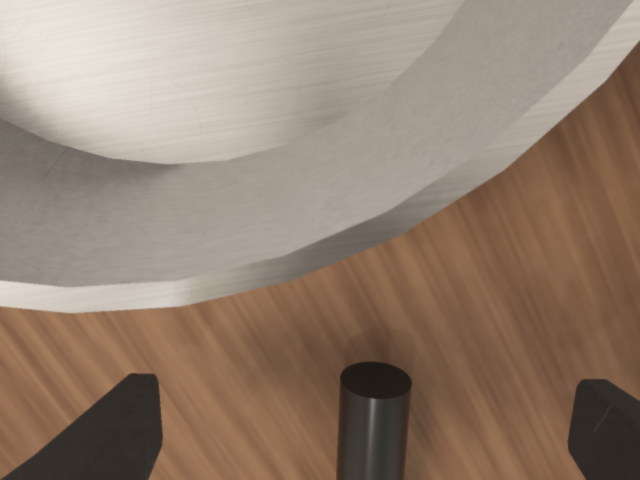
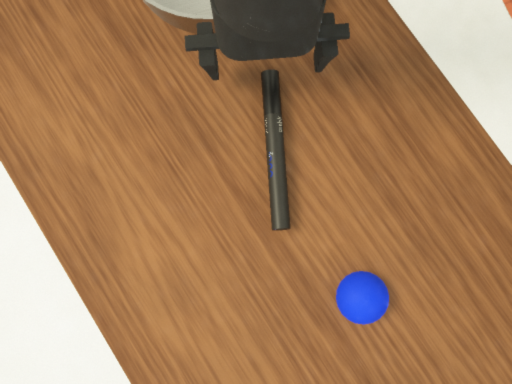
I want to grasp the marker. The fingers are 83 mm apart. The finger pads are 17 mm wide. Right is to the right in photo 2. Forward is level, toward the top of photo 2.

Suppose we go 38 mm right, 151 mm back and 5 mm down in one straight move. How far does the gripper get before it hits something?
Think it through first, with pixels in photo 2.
Path of the gripper's tip: [266, 67] to [312, 241]
Height above the table: 21 mm to 16 mm
Nothing is in the way.
Answer: All the way
